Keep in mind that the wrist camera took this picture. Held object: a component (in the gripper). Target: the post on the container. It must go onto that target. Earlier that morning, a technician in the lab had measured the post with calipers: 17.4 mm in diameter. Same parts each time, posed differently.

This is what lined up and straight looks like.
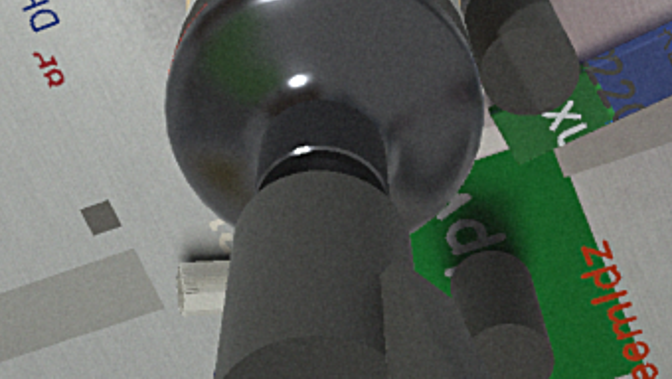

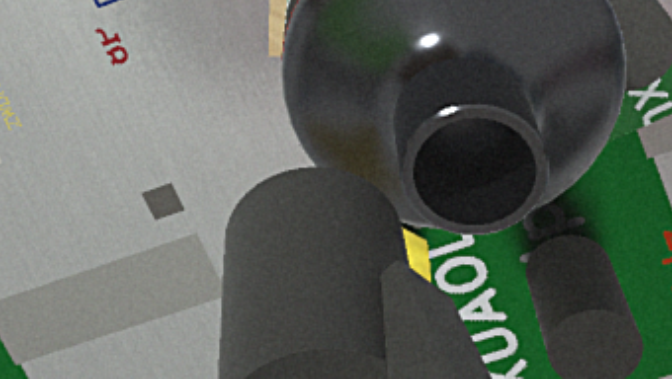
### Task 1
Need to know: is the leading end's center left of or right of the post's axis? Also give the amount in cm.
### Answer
2.0 cm left
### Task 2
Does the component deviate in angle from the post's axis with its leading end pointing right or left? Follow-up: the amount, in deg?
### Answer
3° left
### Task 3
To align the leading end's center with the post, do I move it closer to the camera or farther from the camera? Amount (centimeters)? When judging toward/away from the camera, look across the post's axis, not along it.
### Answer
0.6 cm closer

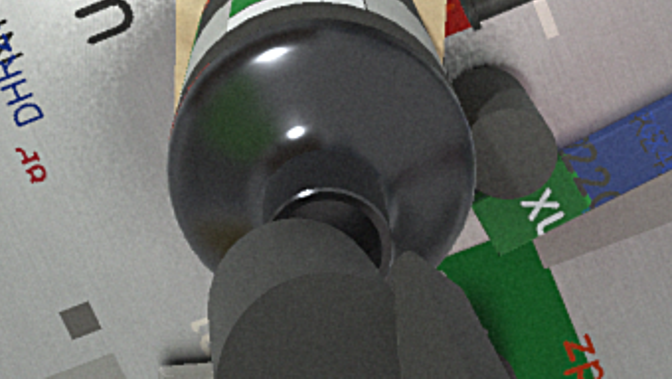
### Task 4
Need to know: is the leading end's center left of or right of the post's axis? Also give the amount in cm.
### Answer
0.4 cm left
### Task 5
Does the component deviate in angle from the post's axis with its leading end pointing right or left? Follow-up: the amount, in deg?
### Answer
6° left
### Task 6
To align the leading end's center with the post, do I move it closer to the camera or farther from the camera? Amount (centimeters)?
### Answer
0.1 cm closer

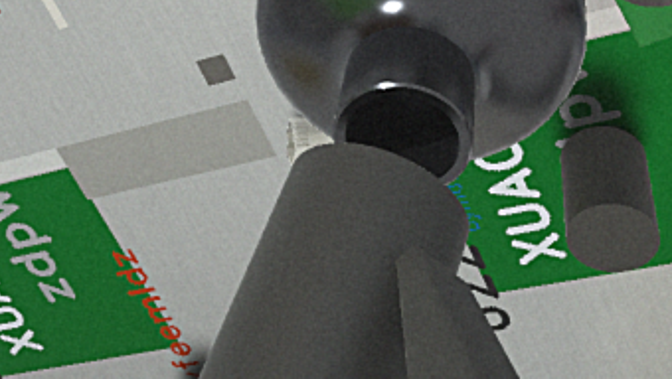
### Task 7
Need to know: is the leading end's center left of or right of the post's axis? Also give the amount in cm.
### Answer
0.2 cm left
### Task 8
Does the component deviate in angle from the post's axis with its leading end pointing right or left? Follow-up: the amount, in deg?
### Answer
10° right
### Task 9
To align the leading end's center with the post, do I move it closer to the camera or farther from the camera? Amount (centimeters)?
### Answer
0.1 cm farther

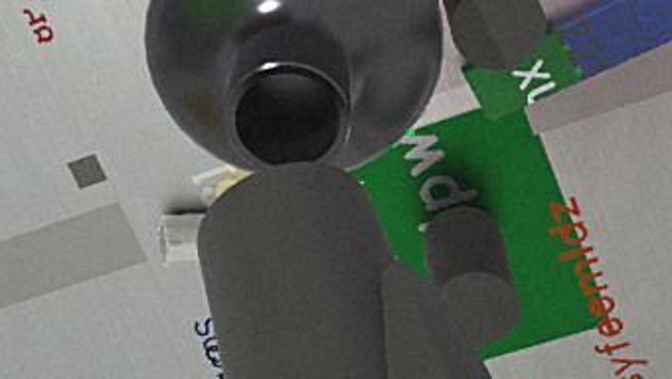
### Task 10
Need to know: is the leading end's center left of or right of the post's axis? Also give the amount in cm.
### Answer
0.1 cm right
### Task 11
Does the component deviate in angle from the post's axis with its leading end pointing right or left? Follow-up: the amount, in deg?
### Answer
16° left
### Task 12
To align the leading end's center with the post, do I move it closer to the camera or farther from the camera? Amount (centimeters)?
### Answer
0.2 cm closer

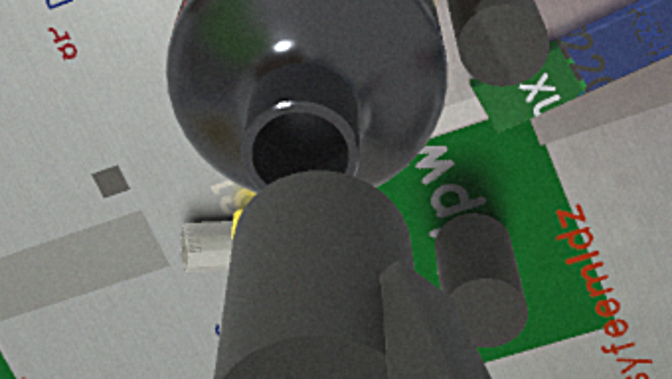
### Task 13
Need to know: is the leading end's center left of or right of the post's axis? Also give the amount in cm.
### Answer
0.3 cm right
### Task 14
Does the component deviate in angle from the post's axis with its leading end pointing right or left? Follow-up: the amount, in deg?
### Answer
1° left
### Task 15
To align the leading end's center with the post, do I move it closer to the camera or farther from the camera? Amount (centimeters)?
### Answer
0.5 cm farther

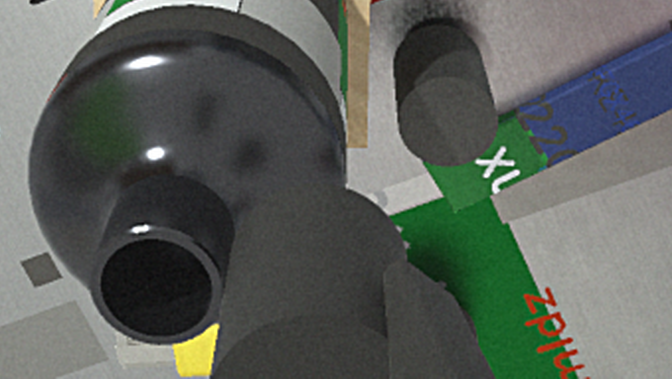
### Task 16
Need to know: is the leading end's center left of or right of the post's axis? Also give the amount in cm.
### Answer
1.9 cm right
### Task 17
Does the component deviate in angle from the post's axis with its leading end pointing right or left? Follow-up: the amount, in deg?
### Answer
0°
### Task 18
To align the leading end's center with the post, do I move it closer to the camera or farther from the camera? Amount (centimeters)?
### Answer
0.9 cm farther

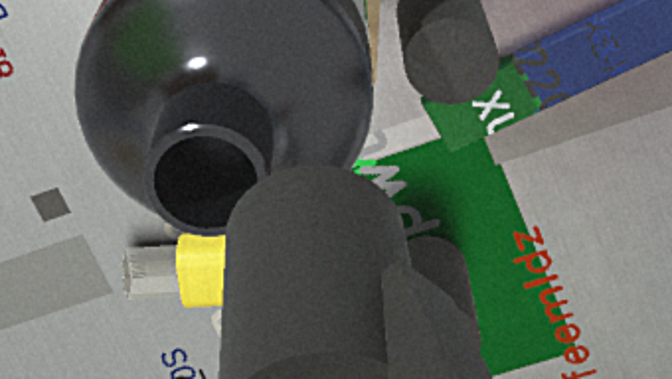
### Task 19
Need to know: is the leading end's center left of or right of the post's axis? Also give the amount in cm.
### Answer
1.4 cm right
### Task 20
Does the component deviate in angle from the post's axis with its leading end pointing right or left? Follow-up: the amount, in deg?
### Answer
4° left
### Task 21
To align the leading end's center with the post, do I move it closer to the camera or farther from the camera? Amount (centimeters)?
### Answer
0.5 cm farther
